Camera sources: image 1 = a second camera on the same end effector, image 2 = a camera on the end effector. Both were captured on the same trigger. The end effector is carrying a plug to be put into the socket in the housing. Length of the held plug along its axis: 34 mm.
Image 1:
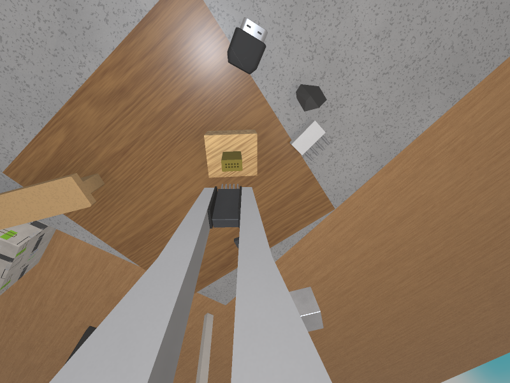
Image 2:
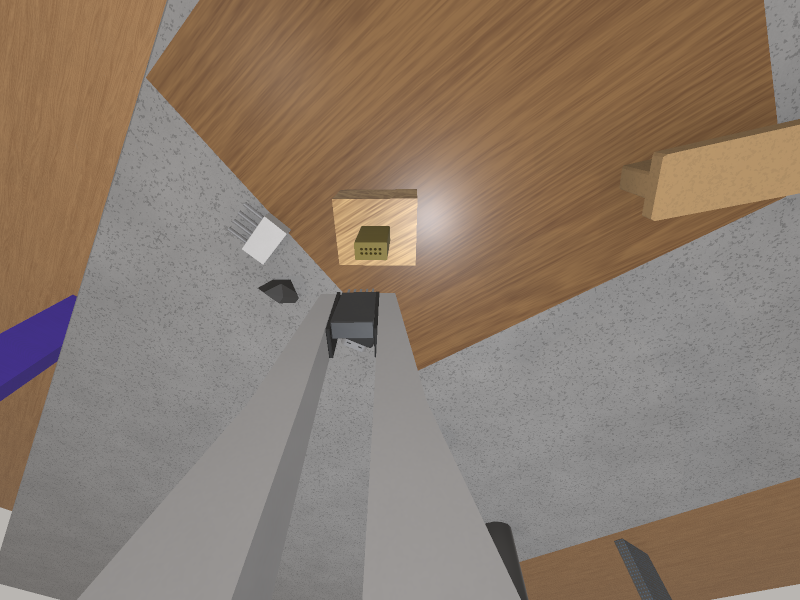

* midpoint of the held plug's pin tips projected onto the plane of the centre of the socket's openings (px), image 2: (372, 252)
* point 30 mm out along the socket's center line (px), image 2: (363, 276)
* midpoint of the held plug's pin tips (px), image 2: (361, 292)
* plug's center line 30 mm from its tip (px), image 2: (353, 324)
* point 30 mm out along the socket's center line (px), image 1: (231, 178)
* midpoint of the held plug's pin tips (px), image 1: (230, 186)

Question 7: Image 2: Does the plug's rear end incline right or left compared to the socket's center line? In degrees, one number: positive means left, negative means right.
-1

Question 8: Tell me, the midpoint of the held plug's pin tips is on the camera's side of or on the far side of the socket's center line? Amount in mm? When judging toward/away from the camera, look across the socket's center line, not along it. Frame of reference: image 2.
0 mm

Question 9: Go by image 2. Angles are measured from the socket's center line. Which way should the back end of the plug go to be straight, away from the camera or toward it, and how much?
Away from the camera, 11 degrees.

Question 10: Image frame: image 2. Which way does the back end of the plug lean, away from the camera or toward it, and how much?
Toward the camera, 11 degrees.
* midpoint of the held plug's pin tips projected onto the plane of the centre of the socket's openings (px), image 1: (230, 165)
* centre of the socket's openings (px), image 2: (370, 251)
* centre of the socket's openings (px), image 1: (232, 165)
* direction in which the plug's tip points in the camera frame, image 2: [0.00, -0.36, 0.93]
